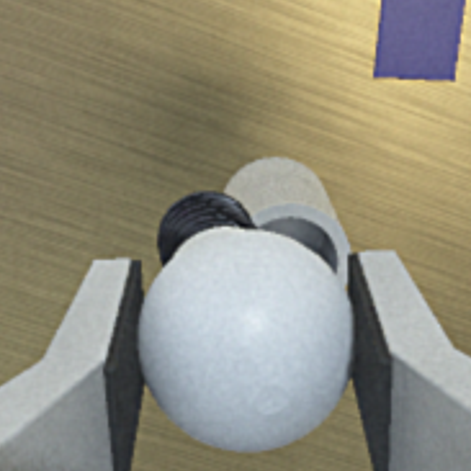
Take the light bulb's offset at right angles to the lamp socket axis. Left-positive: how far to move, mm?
-13.8 mm

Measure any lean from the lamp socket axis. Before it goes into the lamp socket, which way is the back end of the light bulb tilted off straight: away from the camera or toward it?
The back end is tilted 5° away from the camera.

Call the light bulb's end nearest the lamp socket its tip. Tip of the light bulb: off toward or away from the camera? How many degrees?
Toward, 5°

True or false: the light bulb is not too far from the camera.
True

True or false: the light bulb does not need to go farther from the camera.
False

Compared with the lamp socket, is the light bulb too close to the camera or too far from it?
Too close

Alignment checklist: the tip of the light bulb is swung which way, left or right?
left
